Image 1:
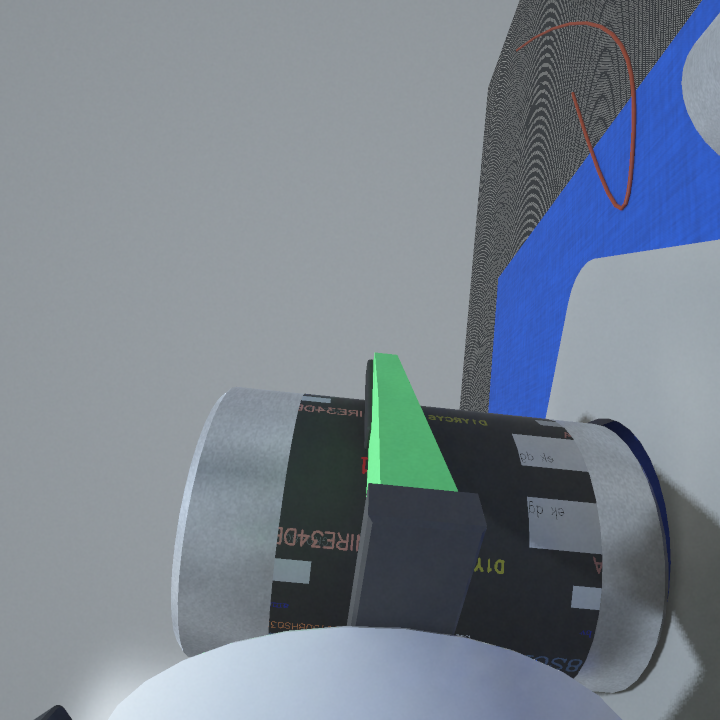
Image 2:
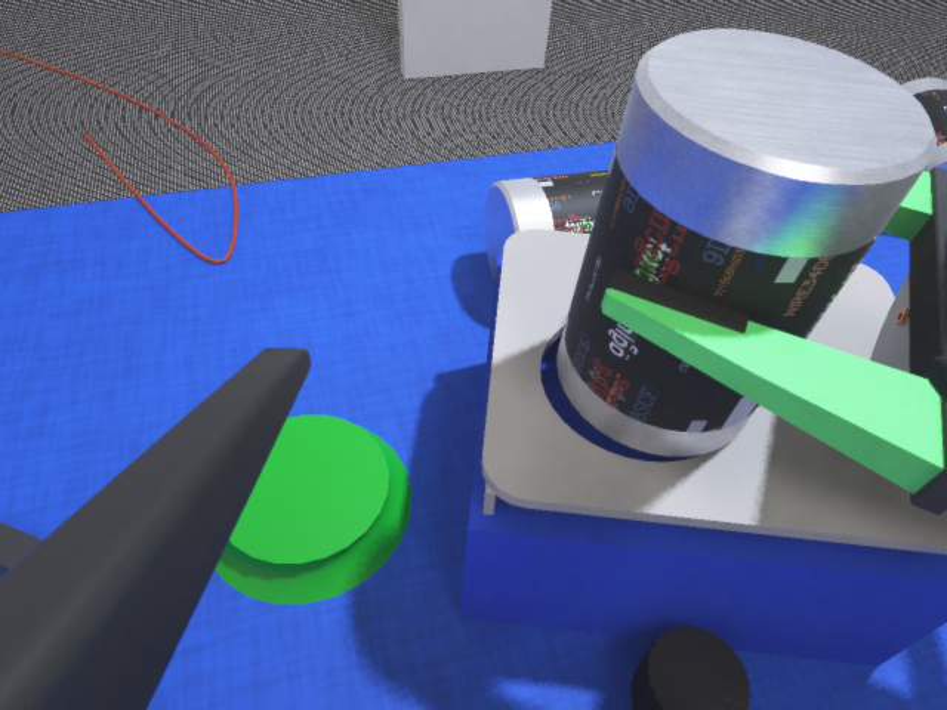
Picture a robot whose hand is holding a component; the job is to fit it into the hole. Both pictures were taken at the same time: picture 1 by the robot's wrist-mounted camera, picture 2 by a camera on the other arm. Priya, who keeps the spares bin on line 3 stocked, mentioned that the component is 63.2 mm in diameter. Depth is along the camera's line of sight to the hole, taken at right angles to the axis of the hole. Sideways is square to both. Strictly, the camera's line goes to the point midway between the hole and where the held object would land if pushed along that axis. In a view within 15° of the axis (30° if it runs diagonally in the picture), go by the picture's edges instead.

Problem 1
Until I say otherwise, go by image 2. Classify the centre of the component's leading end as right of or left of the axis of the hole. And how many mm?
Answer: Right, 3.6 mm
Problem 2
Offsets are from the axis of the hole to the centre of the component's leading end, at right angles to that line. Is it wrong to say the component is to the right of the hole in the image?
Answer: No
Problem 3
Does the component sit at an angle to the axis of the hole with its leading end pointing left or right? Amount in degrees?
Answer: Left, 3°
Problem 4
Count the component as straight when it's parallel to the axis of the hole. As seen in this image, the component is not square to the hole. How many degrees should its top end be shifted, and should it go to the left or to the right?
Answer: 3 degrees, to the left
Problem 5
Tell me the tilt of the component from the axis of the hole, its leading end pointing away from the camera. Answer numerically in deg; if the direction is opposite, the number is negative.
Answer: 1
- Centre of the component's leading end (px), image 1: (593,547)
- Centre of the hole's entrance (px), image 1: (593,540)
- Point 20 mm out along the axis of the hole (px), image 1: (518,530)
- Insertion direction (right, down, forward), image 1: [0.99, 0.14, 0.00]
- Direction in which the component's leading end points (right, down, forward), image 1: [0.99, 0.11, 0.04]
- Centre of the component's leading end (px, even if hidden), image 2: (651,376)
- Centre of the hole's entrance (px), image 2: (639,378)
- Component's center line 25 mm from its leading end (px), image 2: (676,324)
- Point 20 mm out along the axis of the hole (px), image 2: (654,335)
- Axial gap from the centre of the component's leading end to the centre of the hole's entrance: 1.6 mm
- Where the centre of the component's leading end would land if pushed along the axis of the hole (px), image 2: (650,379)
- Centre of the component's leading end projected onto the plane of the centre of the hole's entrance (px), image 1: (599,548)
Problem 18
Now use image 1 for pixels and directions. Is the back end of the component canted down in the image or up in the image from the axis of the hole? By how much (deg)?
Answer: Down, 2°
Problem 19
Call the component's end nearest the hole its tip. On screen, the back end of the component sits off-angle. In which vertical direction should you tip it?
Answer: Up
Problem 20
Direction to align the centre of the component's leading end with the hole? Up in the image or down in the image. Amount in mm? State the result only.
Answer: Up, 1.7 mm
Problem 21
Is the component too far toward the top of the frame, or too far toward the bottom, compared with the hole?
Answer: Too far toward the bottom
